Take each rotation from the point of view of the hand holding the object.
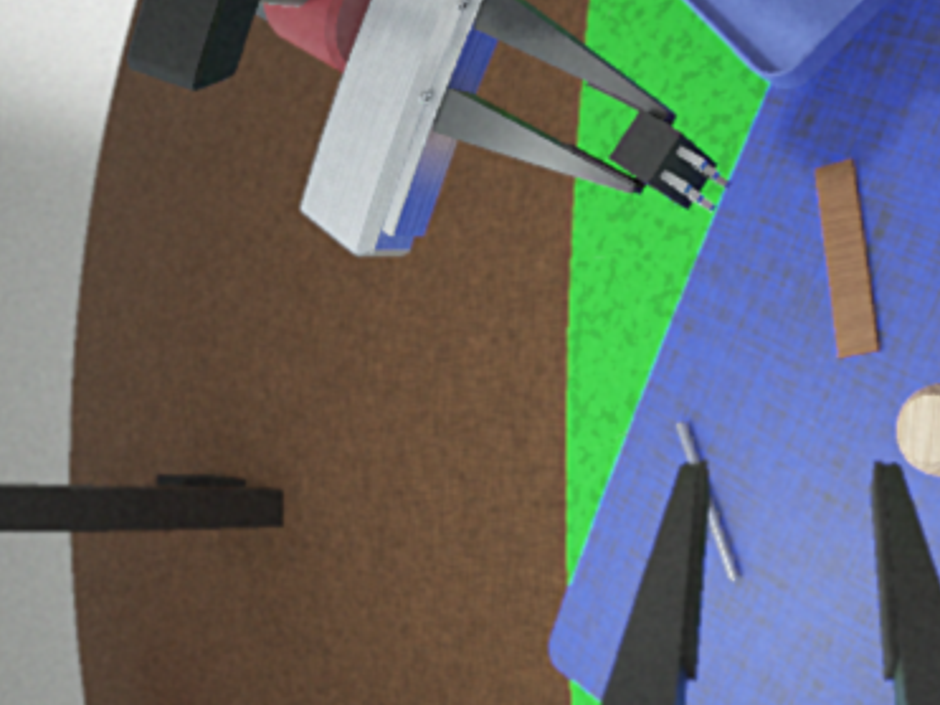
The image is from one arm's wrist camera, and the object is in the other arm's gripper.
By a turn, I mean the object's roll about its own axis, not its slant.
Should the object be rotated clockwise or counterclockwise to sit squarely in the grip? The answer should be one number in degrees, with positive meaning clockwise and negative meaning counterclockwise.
14
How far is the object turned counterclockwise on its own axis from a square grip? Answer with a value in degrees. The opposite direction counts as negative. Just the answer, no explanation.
14
